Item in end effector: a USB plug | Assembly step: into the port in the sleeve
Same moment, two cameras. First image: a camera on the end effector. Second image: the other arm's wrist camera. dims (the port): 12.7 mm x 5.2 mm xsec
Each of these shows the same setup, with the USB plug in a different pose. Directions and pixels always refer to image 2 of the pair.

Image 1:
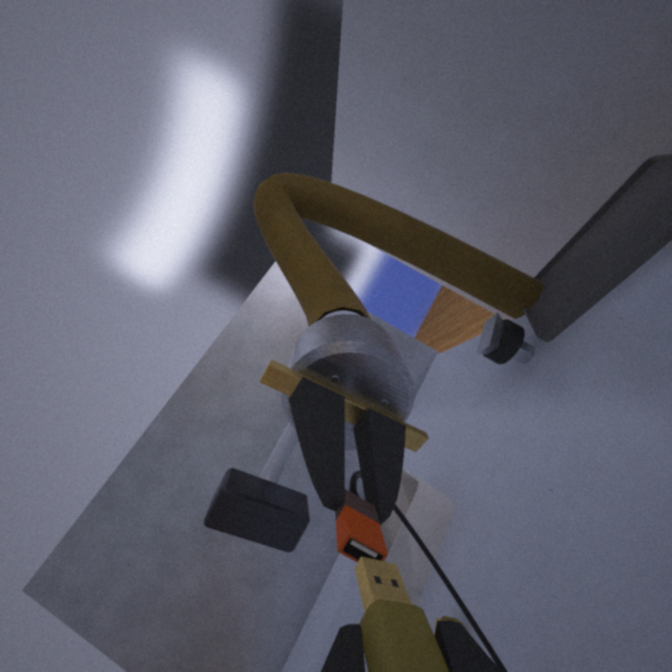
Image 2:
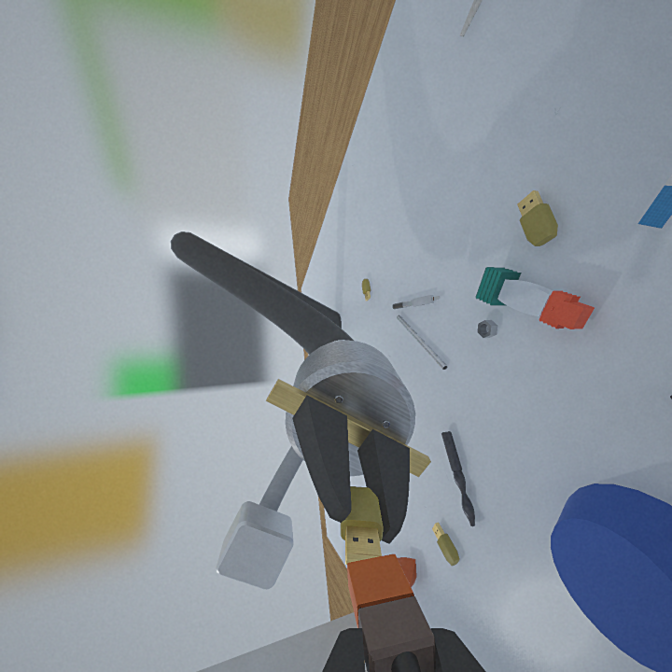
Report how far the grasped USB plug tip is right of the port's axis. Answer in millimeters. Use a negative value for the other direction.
-1.6
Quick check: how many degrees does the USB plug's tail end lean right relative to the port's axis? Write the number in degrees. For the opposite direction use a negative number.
12
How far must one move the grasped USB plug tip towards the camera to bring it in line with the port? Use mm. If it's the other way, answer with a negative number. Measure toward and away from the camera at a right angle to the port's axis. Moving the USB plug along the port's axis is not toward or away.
4.7

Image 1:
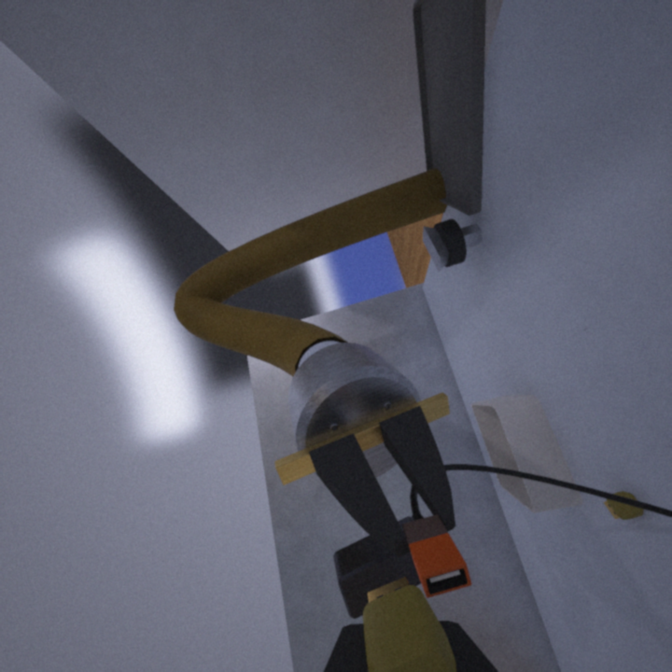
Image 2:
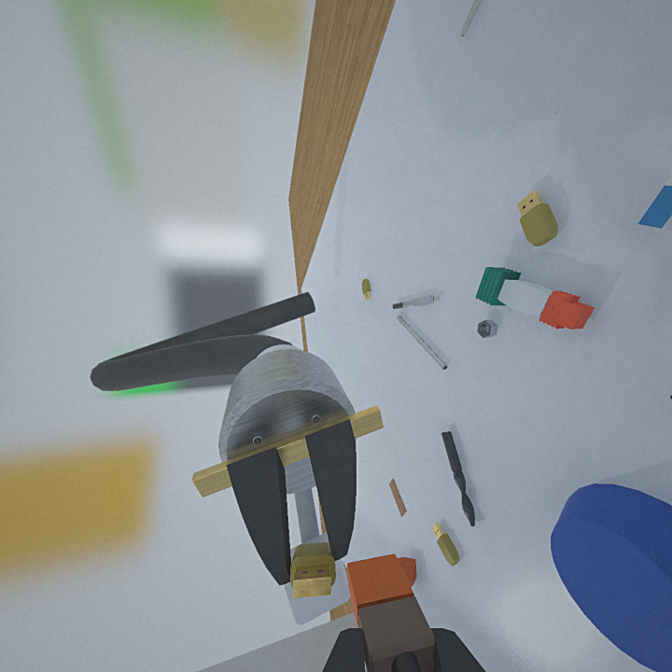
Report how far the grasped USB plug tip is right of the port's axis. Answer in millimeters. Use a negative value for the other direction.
-19.0
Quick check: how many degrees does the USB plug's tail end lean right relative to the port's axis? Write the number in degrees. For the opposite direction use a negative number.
1
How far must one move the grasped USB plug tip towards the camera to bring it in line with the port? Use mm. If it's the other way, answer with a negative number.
5.9

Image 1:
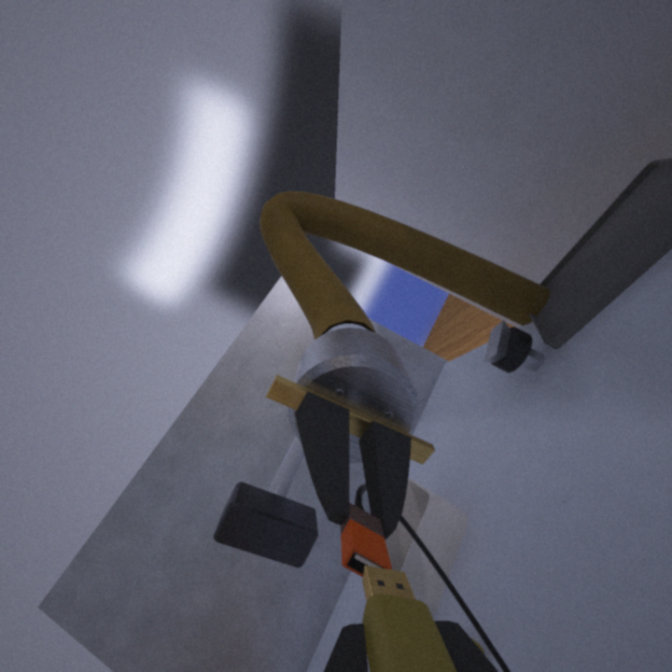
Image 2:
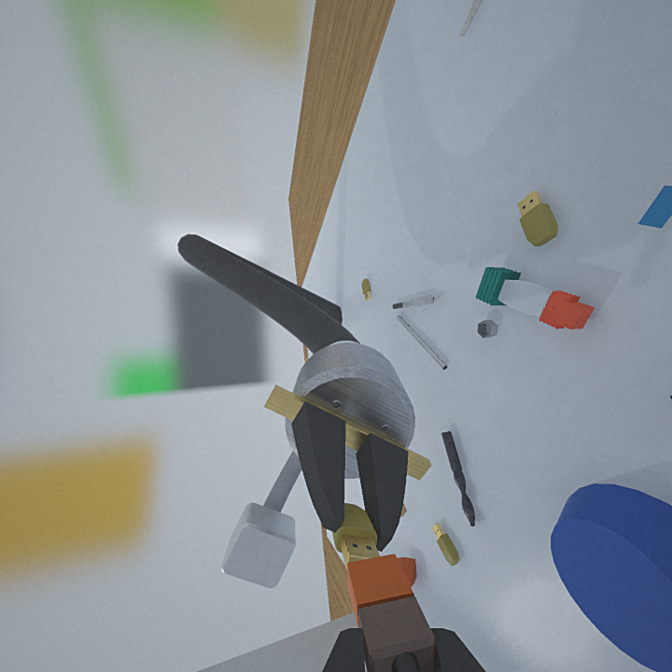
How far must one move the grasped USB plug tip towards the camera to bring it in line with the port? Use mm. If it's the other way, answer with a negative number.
6.8
